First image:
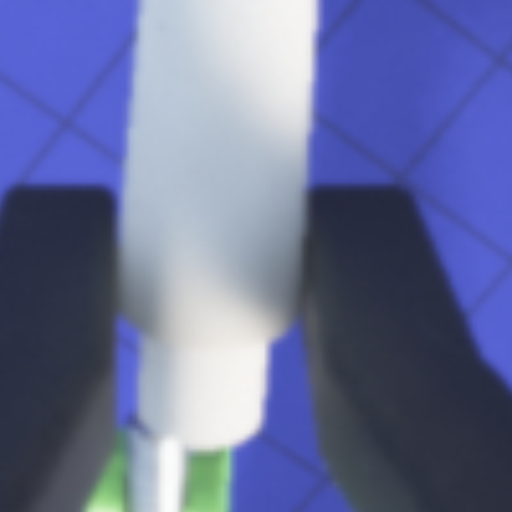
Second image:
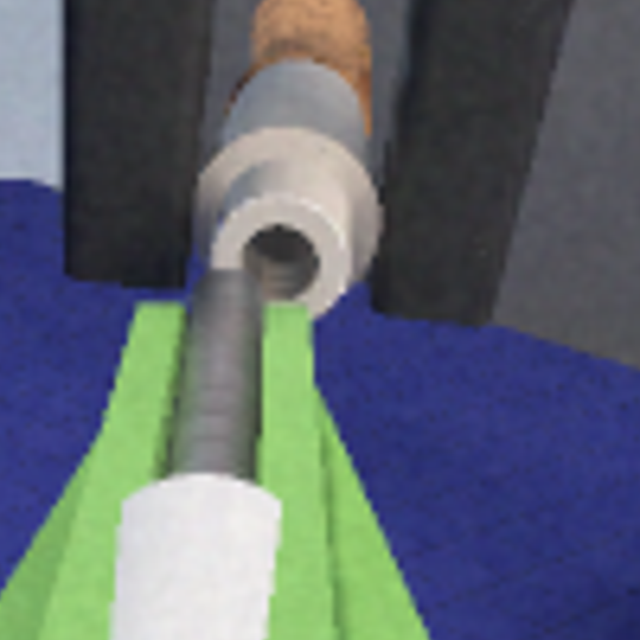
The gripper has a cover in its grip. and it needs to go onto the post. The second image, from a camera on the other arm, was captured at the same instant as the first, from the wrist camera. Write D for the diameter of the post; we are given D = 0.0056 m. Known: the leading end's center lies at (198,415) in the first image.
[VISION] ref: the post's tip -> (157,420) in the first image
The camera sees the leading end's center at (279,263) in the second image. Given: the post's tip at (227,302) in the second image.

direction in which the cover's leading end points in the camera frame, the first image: [-0.04, 0.88, 0.48]
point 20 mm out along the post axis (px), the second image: (234,225)
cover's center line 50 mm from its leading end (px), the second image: (299,110)
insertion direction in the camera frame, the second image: [0.00, 0.37, -0.93]
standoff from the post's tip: 2.3 mm
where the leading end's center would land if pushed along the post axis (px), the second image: (279,273)
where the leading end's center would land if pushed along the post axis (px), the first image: (198,437)
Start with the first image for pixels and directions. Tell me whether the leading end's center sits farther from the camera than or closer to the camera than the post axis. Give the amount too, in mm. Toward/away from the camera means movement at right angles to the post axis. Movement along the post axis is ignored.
closer, 2.6 mm
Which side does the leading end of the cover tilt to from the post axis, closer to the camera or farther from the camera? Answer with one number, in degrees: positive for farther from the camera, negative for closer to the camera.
1
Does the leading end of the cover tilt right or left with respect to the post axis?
left
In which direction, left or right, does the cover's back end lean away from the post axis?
right
